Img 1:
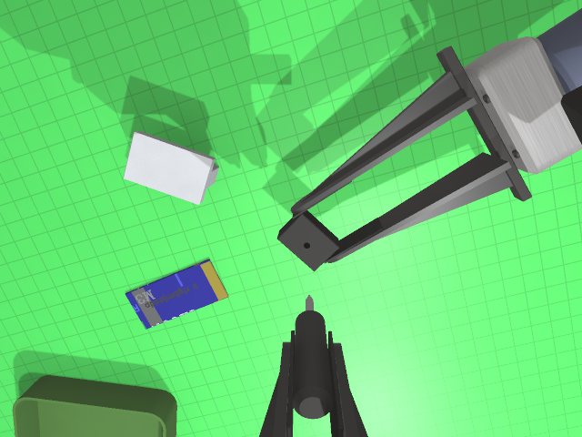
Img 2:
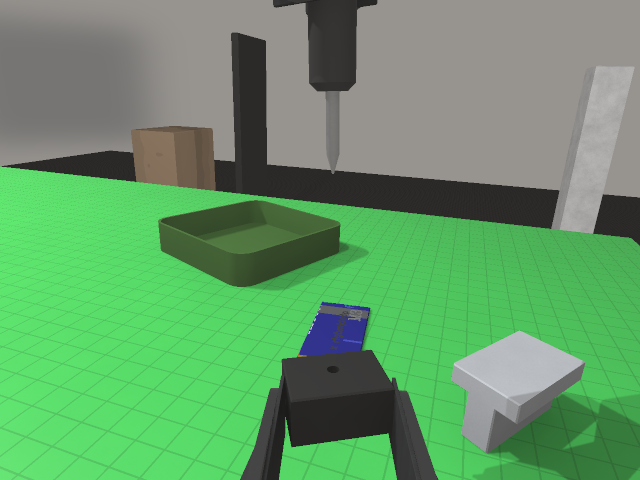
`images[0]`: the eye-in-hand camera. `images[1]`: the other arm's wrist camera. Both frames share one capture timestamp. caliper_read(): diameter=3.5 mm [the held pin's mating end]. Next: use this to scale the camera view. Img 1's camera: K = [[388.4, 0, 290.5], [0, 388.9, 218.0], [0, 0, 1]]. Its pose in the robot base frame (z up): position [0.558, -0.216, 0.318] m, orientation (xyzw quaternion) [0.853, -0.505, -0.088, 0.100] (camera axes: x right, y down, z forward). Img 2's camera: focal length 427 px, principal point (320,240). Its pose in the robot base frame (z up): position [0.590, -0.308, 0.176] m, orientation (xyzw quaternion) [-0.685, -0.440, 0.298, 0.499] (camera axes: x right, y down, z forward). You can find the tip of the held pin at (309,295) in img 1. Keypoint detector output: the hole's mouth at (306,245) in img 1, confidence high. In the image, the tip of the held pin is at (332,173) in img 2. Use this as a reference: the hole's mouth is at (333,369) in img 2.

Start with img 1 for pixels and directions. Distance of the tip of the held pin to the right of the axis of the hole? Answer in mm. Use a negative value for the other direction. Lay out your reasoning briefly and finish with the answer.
Tip at (309,295), hole at (306,245)
Gap along the axis ≈ 62.7 mm
Pushed straight in, it lands at (311,245)
Its miss has a component of 4.8 px right
Scale that way ≈ 1.64 px/mm
Offset = 4.8 / 1.64 = 2.9 mm
Final answer: 2.9
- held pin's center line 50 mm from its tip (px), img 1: (311,368)
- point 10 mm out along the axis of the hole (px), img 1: (306,251)
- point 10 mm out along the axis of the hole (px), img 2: (333,341)
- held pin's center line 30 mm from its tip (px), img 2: (332,53)
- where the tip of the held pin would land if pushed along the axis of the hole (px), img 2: (329,374)
